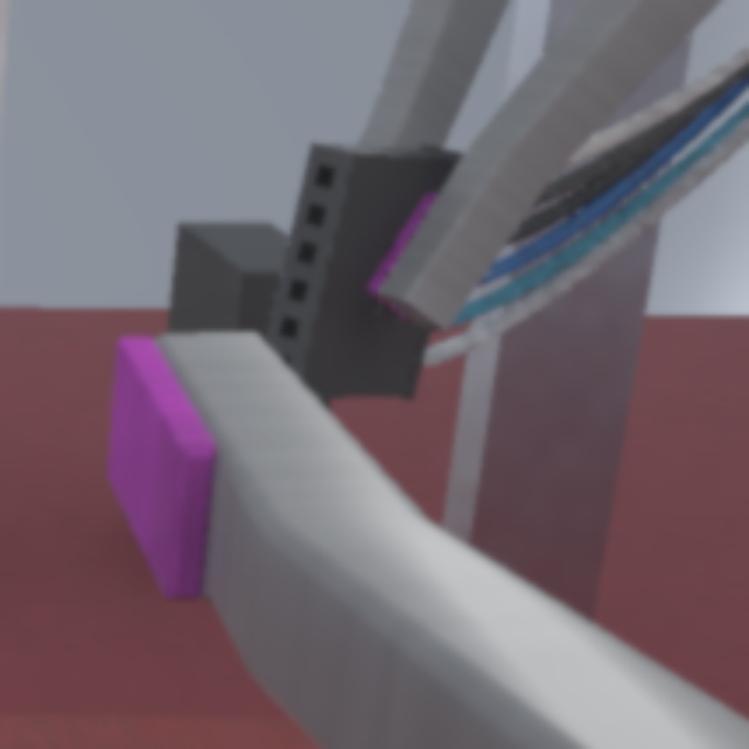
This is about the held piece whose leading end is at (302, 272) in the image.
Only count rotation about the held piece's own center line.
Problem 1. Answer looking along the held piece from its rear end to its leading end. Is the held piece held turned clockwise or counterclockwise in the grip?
Counterclockwise
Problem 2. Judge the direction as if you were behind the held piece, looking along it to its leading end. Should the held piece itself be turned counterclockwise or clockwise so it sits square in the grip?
Clockwise
